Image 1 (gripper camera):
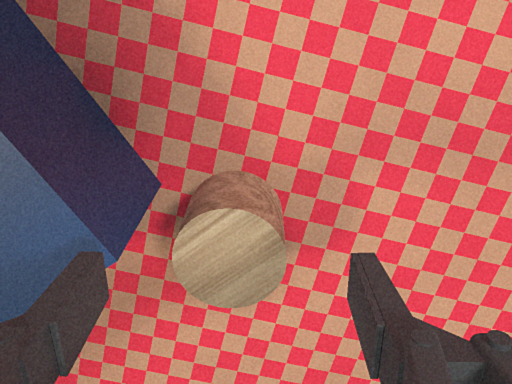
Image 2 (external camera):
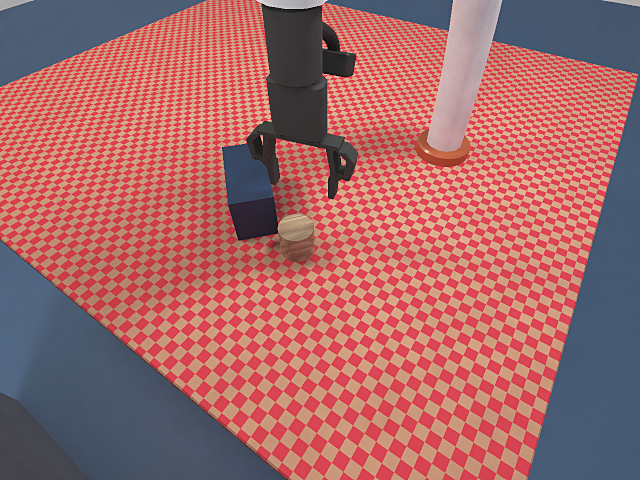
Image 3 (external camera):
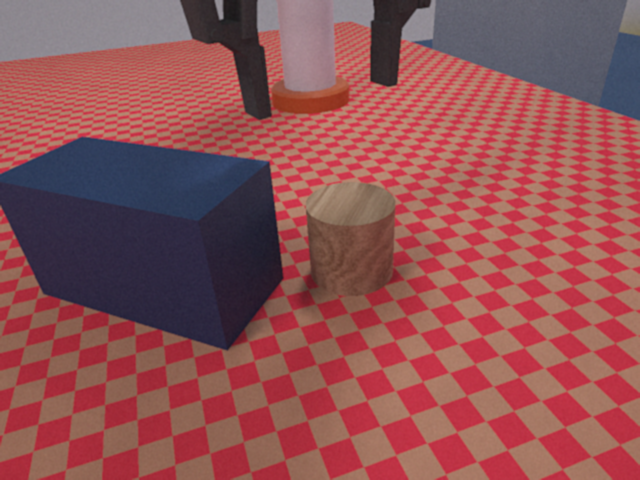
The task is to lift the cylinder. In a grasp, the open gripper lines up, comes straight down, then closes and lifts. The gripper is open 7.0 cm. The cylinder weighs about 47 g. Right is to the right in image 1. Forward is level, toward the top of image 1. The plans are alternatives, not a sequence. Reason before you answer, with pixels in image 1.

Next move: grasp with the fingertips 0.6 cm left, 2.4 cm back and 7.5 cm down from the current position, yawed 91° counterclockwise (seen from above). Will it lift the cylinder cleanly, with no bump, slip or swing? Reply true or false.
Open fingertips: [225, 158] and [231, 292]
Their height above the table: 1.8 cm
Way in: clear.
The fingers overlap it by 2.6 cm from their tips.
Width at the pads: 4.6 cm
Once gripped, the pads press on it head-on.
Weight: about 47 g
Center of mass: [232, 235], 0.2 cm horizontally from the middle of where it's gripped
The pads can hold that.
Answer: true

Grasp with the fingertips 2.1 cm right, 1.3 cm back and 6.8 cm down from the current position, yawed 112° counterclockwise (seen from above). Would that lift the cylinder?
Open fingertips: [255, 143] and [312, 277]
Their height above the table: 2.5 cm
Way in: clear.
The fingers overlap it by 1.9 cm from their tips.
They only catch its edge, so the first finger pushes it aside.
Answer: No.

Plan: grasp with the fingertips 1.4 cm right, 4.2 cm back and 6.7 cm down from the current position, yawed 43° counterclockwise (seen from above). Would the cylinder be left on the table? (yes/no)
Open fingertips: [216, 315] and [327, 227]
Their height above the table: 2.6 cm
Way in: clear.
The fingers overlap it by 1.8 cm from their tips.
They meet a corner or a slope.
That's too steep for friction to hold.
Answer: yes

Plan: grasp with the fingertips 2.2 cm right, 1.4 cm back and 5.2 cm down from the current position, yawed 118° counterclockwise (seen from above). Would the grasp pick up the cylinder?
Open fingertips: [249, 162] and [325, 298]
Their height above the table: 4.2 cm
Way in: clear.
The fingers overlap it by 0.3 cm from their tips.
They meet a corner or a slope.
That's too steep for friction to hold.
Answer: No

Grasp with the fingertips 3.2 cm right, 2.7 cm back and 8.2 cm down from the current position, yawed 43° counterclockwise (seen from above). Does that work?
Open fingertips: [255, 271] and [365, 182]
Their height above the table: 1.2 cm
Way in: a finger hits the cylinder at [246, 306].
Answer: No
